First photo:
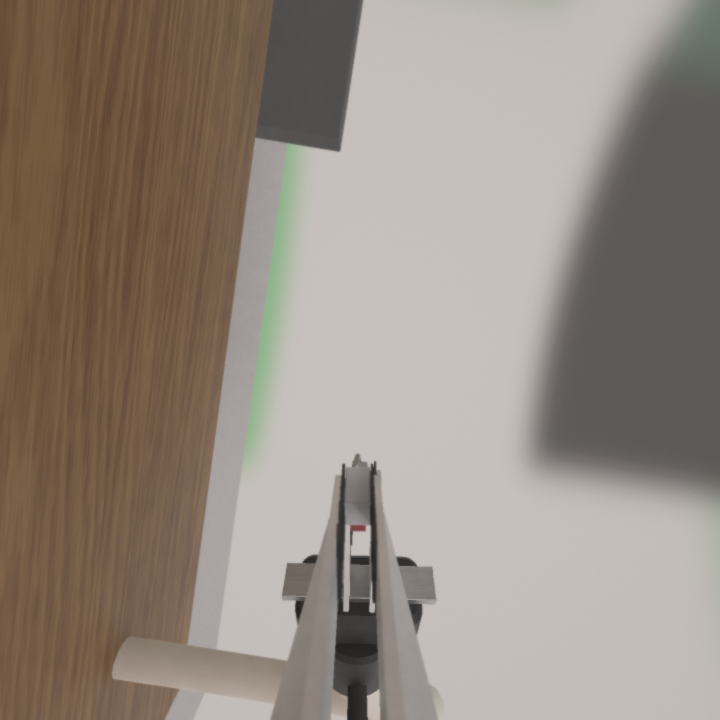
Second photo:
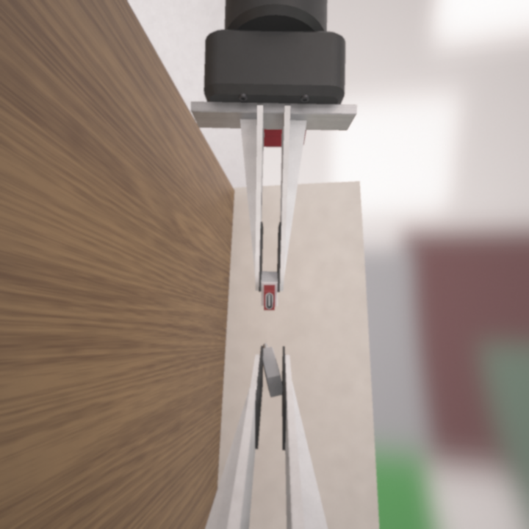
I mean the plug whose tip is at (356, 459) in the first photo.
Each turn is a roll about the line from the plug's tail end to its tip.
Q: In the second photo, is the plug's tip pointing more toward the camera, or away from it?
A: Away
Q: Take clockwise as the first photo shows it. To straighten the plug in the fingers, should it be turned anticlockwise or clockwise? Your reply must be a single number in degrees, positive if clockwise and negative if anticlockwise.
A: -9
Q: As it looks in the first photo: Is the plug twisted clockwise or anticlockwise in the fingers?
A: Clockwise
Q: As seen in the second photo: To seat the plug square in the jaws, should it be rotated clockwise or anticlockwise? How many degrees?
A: 9 degrees clockwise
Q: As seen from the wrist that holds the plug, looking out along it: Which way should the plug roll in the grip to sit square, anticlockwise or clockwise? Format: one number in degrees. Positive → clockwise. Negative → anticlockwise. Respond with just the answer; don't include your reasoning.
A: 9
